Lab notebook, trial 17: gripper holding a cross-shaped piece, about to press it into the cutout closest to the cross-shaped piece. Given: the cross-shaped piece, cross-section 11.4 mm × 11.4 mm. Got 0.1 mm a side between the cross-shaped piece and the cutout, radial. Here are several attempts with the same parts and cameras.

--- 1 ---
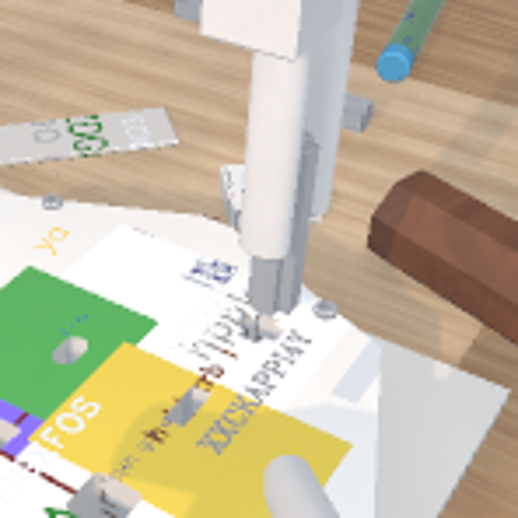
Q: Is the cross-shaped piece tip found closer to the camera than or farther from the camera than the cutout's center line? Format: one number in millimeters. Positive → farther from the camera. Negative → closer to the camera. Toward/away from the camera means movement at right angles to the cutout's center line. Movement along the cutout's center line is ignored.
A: -4.4

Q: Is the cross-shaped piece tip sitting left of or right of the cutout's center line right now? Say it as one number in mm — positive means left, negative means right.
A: -2.8

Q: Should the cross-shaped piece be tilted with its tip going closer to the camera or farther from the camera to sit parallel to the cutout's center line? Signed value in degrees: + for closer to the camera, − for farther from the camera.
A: 0.0

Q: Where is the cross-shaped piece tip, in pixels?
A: (273, 302)

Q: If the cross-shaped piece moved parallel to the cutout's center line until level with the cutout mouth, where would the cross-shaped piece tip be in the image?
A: (269, 337)

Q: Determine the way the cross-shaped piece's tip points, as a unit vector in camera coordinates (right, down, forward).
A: [0.03, 0.74, 0.67]

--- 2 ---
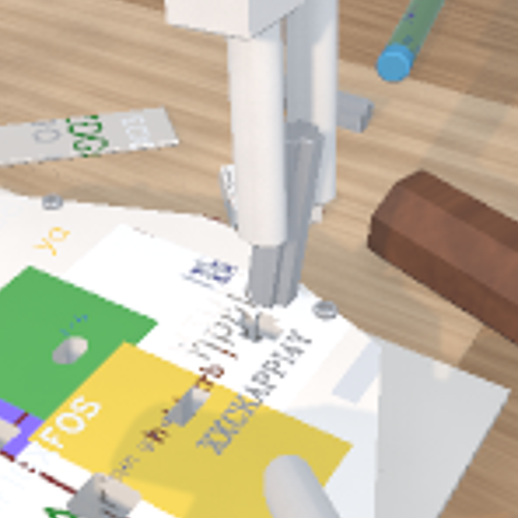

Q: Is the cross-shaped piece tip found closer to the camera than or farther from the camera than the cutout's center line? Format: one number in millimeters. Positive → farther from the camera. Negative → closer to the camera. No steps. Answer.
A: -0.9

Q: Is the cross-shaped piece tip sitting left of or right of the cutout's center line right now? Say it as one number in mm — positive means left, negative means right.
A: -2.2

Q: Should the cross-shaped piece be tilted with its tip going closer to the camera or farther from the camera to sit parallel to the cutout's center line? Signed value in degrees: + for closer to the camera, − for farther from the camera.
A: -3.7

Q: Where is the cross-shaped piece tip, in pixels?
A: (271, 296)

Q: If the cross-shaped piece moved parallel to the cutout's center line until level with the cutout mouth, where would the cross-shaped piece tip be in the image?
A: (267, 328)

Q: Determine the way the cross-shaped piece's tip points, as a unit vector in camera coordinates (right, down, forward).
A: [-0.01, 0.78, 0.63]

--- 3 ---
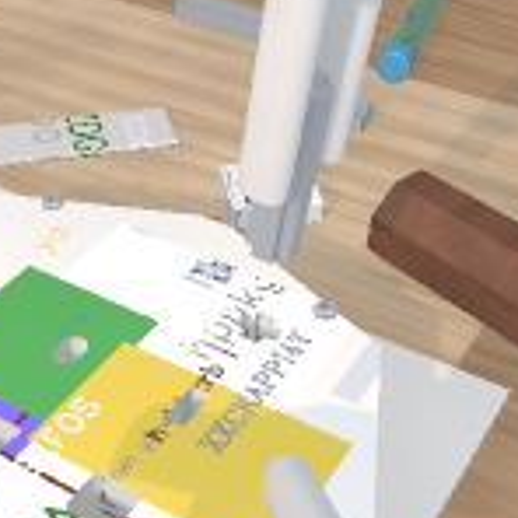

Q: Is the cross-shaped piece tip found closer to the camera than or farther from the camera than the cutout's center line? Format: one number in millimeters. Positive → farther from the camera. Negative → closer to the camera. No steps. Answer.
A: -5.5

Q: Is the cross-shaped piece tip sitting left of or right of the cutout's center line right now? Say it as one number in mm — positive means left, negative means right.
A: -1.1

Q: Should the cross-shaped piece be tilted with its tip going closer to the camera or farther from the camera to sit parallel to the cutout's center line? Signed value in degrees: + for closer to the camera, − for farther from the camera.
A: +4.6

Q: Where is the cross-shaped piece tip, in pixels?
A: (271, 248)

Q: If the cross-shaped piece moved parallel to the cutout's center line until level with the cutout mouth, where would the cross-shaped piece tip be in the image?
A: (262, 339)

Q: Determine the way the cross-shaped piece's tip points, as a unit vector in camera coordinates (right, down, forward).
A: [-0.02, 0.68, 0.74]

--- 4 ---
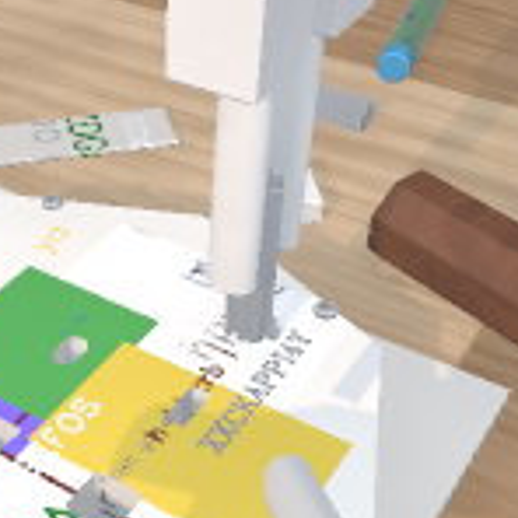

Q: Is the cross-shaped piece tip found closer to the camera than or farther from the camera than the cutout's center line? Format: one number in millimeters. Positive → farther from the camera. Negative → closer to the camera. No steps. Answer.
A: -5.0

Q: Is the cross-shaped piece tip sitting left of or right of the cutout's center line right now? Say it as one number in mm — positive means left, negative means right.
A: +2.8

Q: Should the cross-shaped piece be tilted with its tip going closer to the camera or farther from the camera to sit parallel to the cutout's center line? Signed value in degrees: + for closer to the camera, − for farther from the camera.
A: +4.3

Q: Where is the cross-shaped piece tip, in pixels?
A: (247, 327)

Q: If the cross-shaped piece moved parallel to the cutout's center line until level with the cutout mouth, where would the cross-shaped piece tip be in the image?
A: (247, 336)

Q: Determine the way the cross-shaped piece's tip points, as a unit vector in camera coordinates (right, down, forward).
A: [0.06, 0.69, 0.72]
